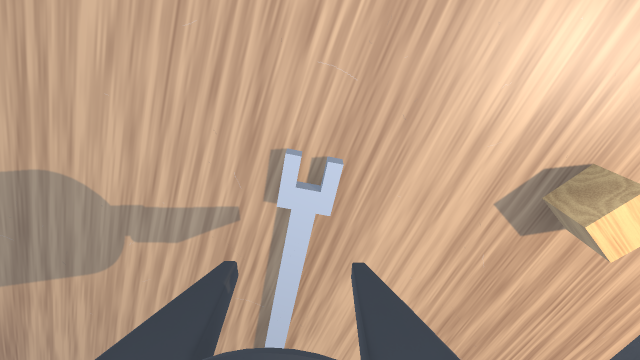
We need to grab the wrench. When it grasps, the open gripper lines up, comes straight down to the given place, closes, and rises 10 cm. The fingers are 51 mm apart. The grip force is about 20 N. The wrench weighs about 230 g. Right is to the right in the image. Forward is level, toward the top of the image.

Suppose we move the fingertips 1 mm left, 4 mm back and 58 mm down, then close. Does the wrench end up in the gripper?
Yes.
